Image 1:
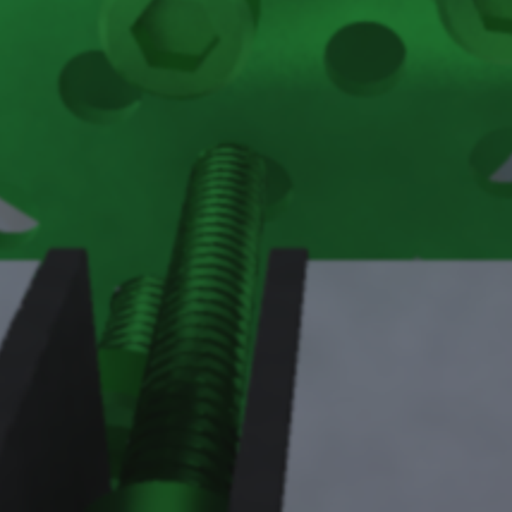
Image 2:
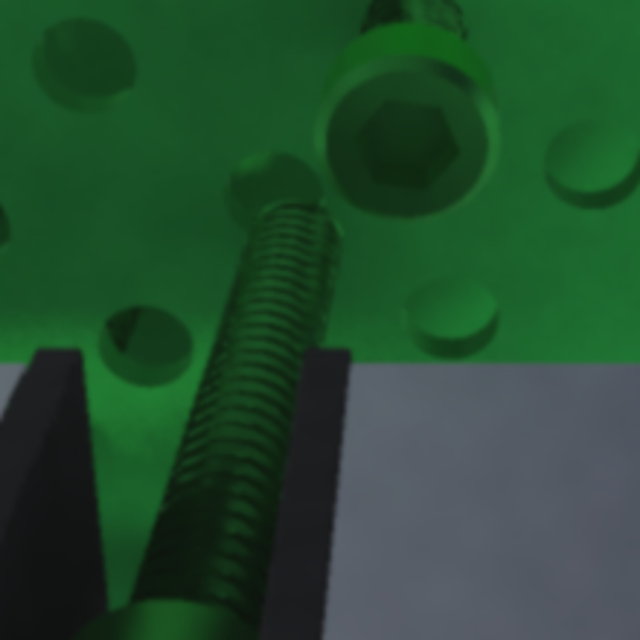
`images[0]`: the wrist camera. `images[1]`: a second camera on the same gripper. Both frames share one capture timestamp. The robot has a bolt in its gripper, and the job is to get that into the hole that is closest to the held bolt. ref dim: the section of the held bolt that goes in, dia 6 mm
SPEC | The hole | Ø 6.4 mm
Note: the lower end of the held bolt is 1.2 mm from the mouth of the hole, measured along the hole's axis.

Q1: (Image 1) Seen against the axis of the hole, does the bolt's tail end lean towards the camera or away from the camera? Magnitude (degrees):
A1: 0°

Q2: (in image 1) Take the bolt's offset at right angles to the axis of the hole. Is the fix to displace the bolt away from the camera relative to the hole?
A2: Yes
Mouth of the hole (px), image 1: [252, 189]
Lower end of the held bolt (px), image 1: [230, 173]
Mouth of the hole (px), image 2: [273, 196]
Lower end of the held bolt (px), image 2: [297, 236]
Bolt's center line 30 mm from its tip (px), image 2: [198, 613]
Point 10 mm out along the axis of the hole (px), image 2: [251, 284]
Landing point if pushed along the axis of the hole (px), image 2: [299, 226]
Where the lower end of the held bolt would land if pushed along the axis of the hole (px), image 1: [231, 165]

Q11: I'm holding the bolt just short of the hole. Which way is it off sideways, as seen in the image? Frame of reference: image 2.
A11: Right.

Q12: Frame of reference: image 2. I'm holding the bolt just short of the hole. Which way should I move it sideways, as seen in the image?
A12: Left.
